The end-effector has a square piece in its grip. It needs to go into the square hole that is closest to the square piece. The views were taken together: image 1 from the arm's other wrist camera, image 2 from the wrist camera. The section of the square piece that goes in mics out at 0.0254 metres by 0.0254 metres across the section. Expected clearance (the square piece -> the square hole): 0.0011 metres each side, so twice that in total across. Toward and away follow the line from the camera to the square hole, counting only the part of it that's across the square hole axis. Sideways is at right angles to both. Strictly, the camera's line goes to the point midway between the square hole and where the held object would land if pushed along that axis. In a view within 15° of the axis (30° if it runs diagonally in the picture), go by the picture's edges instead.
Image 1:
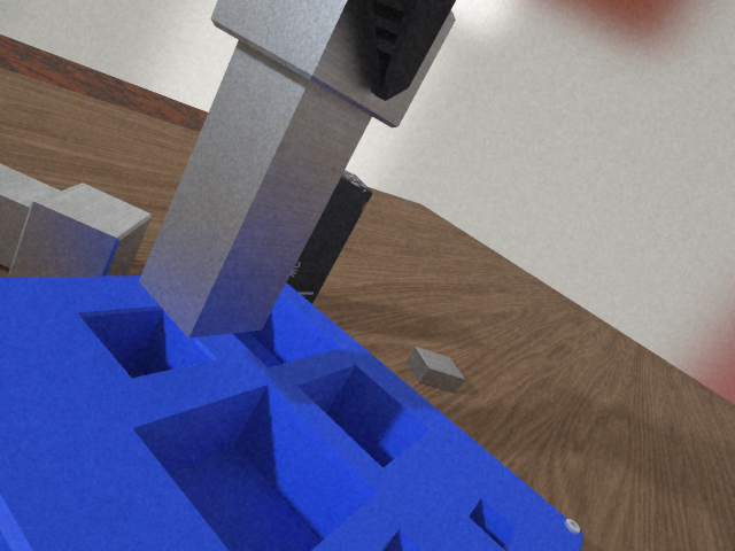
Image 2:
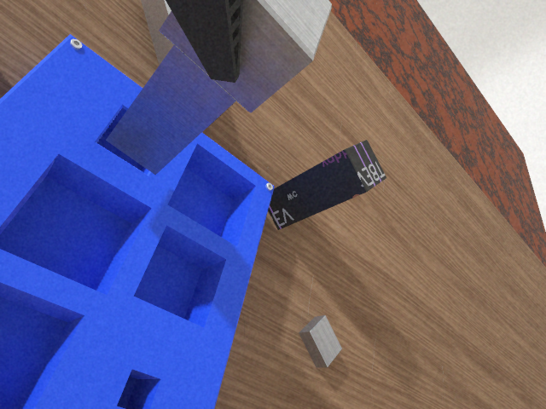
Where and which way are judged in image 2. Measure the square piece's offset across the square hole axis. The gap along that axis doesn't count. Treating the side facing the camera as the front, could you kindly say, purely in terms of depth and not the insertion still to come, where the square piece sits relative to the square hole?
In front of it
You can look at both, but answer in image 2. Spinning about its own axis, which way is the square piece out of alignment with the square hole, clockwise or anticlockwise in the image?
It's out clockwise.
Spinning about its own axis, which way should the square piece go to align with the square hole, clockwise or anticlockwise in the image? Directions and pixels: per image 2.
It should go anticlockwise.
